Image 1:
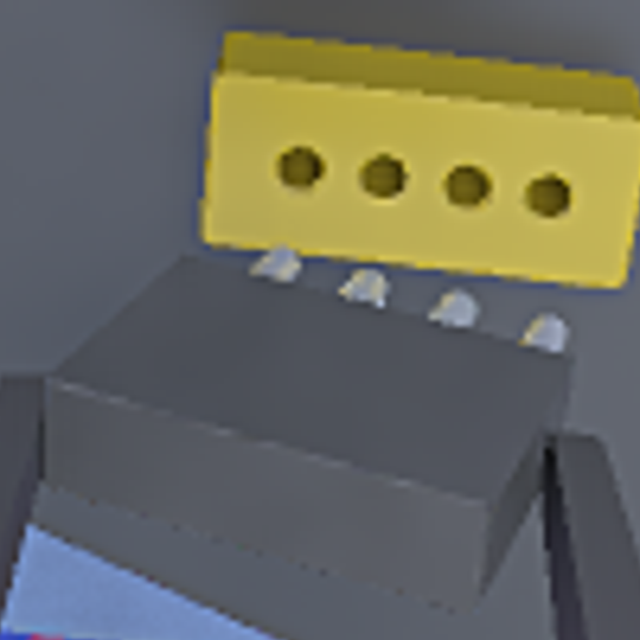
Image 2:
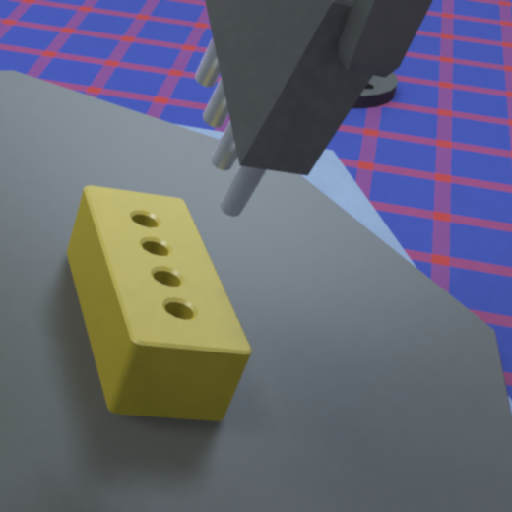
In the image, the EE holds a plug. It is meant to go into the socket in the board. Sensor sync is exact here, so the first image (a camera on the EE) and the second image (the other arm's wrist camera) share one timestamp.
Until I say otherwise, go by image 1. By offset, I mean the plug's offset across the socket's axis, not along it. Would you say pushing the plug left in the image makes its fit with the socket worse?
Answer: Yes
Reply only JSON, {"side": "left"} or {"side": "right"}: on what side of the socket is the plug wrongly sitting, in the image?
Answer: {"side": "left"}
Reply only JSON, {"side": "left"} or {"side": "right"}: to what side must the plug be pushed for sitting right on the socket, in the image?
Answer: {"side": "right"}
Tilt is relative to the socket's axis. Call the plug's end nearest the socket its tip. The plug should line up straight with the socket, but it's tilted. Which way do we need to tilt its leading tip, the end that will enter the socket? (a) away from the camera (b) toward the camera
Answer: b
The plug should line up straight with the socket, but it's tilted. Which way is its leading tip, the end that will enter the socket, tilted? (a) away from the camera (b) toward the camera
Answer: a
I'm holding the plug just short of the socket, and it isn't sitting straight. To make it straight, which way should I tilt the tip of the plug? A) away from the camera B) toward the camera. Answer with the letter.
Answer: B
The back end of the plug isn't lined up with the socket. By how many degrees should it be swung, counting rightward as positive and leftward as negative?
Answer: +18°
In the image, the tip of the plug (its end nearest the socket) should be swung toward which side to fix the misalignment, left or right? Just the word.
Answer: left
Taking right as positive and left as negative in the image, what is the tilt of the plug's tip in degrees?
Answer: 18°
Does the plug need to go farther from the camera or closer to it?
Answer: Closer to the camera, by 1 mm.
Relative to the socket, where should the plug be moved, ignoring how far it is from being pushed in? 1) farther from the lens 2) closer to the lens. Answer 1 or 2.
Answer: 2
